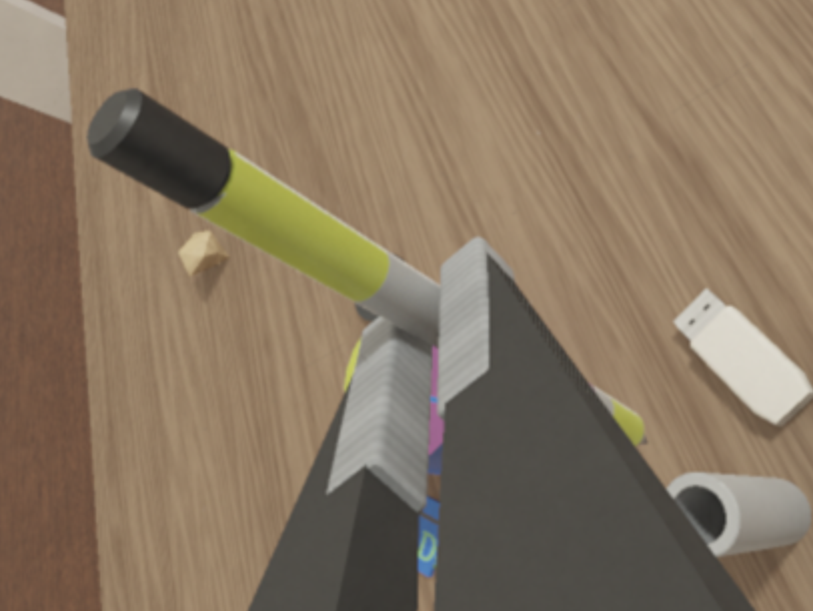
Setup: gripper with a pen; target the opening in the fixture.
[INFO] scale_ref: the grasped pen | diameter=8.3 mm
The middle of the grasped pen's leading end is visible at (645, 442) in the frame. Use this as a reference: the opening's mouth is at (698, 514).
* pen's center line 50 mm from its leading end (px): (531, 373)
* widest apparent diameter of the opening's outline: 62 px
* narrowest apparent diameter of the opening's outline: 54 px
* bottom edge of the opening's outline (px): (699, 545)
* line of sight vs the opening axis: 20.1 deg
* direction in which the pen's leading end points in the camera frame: [0.58, 0.43, 0.69]
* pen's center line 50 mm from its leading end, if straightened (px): (527, 426)

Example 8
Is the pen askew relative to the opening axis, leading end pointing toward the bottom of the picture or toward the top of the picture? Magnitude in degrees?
down, 10.5 deg

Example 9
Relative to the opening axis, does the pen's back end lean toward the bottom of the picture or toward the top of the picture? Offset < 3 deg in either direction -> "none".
up

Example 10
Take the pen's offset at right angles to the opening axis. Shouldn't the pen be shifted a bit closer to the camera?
Yes

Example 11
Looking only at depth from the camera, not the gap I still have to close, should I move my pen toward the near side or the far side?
Toward the near side.
